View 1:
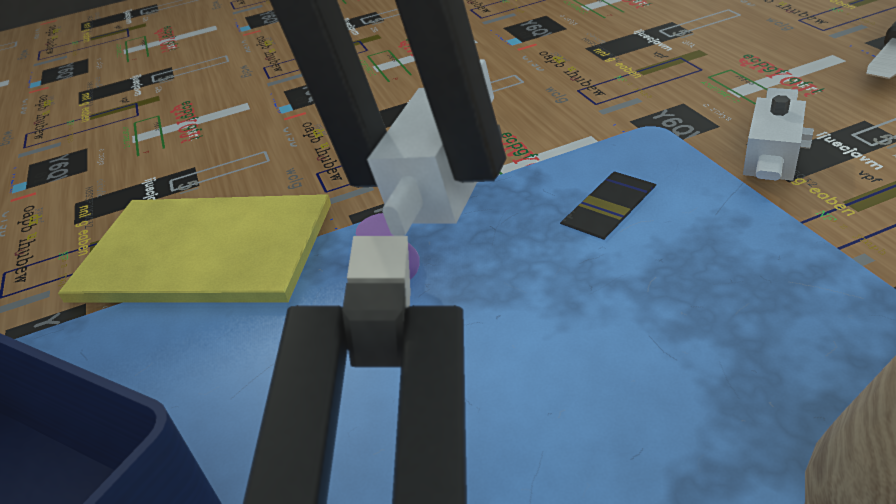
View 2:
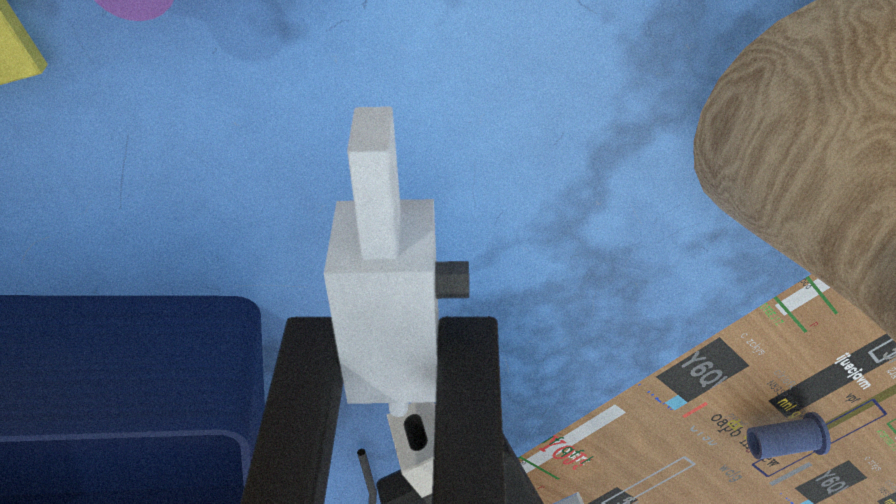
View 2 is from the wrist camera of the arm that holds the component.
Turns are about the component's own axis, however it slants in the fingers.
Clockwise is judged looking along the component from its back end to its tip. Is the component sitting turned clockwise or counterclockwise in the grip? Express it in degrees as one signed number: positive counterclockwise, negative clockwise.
1
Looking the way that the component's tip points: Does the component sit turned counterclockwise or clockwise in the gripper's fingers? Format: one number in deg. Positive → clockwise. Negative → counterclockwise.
-1
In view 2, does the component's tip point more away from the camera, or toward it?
Away
